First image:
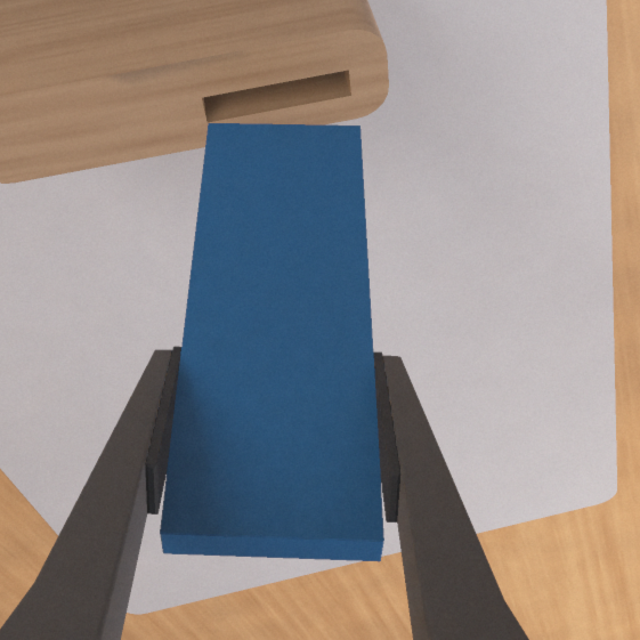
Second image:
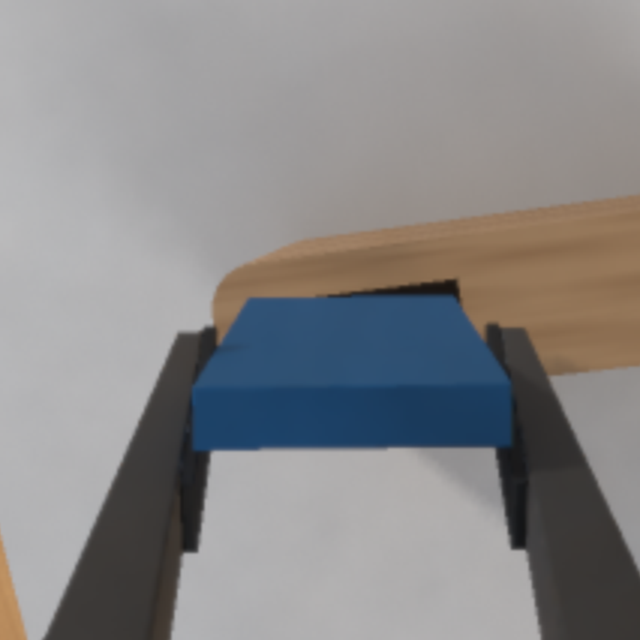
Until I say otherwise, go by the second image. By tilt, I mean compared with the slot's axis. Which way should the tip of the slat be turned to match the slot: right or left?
Right
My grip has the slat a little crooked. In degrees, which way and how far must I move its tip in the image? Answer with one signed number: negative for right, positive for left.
-9°
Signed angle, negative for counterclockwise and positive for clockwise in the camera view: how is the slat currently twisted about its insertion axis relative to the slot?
7°
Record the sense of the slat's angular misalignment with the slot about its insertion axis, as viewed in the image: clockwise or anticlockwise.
clockwise
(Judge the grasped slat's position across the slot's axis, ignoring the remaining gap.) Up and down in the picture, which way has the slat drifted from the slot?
Up
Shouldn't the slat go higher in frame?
No
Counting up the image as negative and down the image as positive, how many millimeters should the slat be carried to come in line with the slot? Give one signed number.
+1 mm
